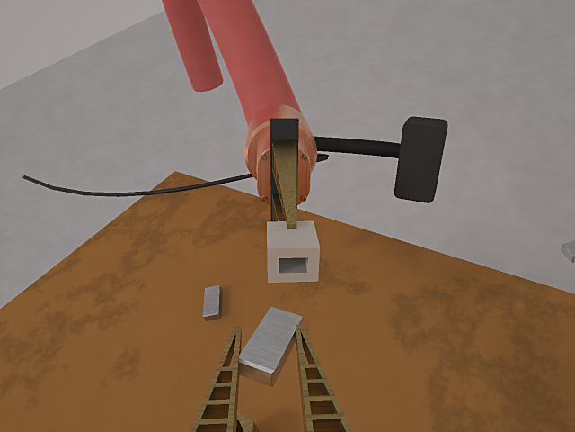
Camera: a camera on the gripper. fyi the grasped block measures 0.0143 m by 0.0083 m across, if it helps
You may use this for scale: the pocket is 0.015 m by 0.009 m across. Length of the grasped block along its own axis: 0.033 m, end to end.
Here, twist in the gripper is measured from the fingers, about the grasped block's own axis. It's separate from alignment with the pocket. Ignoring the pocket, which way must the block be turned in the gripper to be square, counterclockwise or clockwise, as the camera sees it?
It must be turned counterclockwise in the gripper.
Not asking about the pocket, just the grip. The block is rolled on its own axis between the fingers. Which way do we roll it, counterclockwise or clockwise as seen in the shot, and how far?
Counterclockwise, 4°
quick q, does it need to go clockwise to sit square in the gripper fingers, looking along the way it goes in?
no
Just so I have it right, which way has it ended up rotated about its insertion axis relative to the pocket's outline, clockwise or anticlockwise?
Clockwise
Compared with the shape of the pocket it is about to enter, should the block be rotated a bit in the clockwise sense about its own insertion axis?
No
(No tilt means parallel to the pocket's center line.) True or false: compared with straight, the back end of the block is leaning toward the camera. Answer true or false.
true
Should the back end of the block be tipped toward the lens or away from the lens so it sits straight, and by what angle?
Away from the lens, 3°
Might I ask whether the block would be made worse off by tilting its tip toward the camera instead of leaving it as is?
No
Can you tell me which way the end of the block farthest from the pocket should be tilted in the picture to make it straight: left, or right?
Right
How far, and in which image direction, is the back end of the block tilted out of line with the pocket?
23° to the left
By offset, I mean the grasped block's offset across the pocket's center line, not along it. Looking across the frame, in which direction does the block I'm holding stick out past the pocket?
To the left.
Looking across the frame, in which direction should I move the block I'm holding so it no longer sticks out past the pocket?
To the right.
